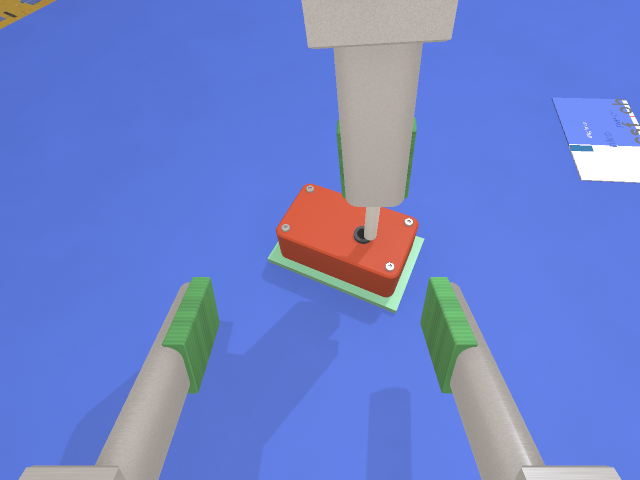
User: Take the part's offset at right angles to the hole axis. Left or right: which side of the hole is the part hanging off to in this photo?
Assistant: right
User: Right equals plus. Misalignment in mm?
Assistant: 3.4 mm
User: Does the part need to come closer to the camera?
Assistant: No.
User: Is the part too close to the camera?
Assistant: Yes.
